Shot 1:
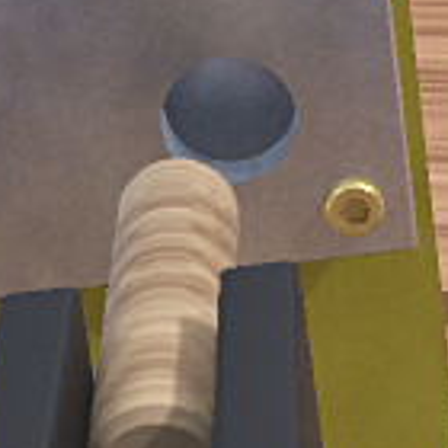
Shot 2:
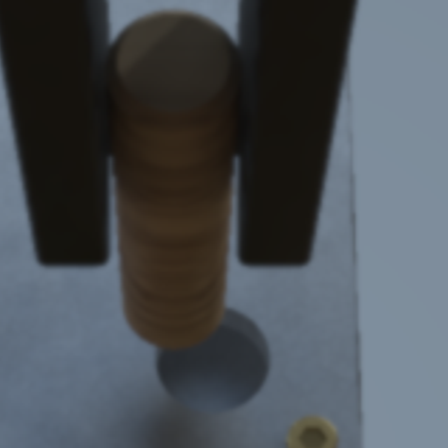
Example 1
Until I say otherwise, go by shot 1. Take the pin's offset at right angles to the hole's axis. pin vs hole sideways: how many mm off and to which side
4.0 mm, left

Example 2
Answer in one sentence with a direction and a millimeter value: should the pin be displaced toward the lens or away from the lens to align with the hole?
It should be displaced 1.6 mm toward the lens.

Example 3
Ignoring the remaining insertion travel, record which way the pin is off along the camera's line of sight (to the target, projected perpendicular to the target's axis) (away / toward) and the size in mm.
Away, 1.6 mm

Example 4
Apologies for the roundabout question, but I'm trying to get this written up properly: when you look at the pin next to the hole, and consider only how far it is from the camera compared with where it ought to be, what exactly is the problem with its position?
It's too far from the camera
